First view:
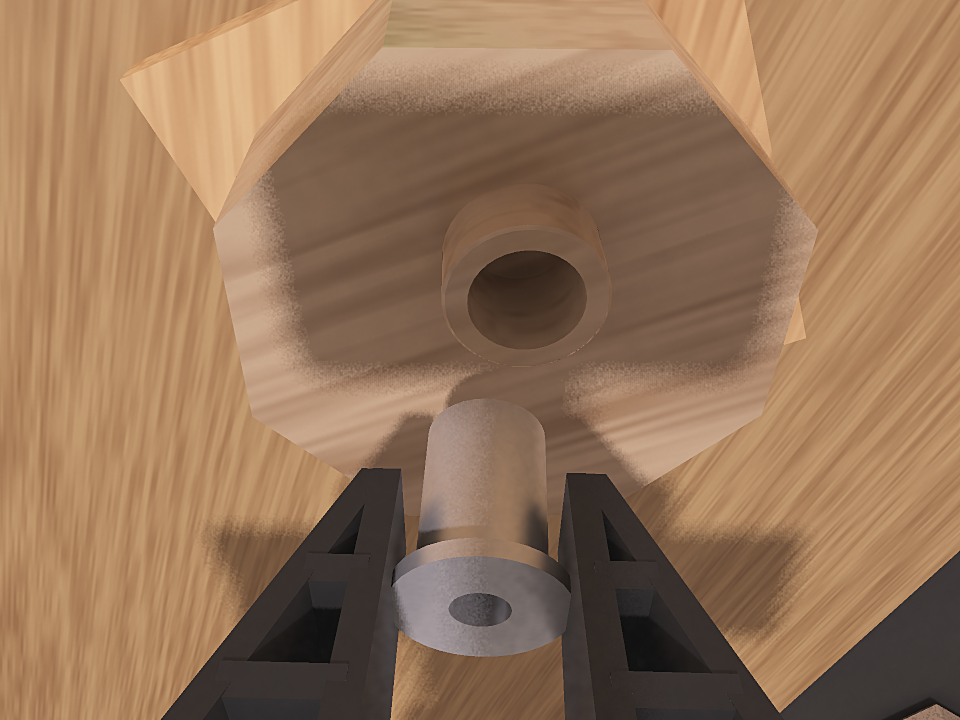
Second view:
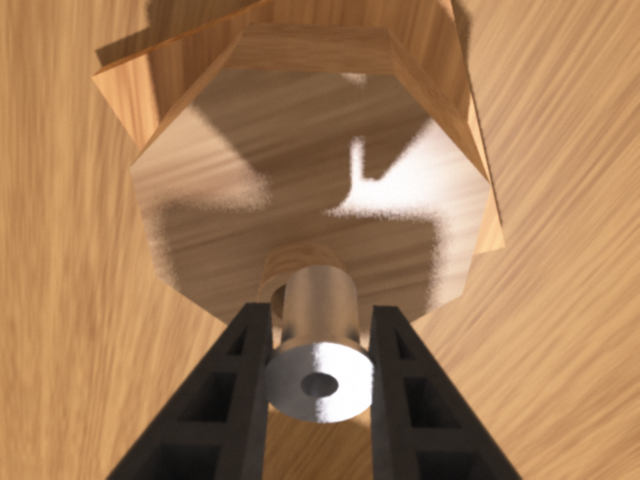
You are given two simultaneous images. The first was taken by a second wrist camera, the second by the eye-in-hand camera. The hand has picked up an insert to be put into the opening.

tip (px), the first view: (486, 439)
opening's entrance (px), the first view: (527, 302)
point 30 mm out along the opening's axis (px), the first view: (549, 495)
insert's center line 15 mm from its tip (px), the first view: (482, 547)
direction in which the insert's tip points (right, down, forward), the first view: [0.03, -0.68, 0.73]
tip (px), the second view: (320, 293)
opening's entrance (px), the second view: (301, 304)
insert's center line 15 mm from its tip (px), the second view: (320, 350)
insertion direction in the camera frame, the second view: [0.06, -0.62, 0.78]
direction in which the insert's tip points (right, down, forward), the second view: [0.01, -0.56, 0.83]
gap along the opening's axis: 9.3 mm
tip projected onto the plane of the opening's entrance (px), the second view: (323, 261)
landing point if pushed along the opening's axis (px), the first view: (484, 388)

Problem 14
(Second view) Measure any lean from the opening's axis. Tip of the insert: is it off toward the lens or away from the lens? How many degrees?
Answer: Away from the lens, 4.5°

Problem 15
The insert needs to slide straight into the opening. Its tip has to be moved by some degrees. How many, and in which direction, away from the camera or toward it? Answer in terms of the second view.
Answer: 4.5 degrees, toward the camera.

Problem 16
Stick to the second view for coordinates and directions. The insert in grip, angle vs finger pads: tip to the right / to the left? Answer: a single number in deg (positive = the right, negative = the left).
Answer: -0.7

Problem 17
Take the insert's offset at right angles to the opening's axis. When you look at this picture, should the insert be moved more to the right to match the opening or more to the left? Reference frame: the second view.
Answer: left

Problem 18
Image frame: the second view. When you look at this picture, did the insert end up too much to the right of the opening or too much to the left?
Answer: right

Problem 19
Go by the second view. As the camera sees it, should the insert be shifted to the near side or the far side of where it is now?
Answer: the far side

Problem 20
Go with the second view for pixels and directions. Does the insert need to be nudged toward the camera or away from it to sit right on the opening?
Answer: Away from it

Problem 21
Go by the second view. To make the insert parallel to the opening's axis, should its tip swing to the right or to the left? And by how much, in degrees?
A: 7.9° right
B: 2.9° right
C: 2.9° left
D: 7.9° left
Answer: B

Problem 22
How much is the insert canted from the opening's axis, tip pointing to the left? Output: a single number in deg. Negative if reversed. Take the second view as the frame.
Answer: +2.9
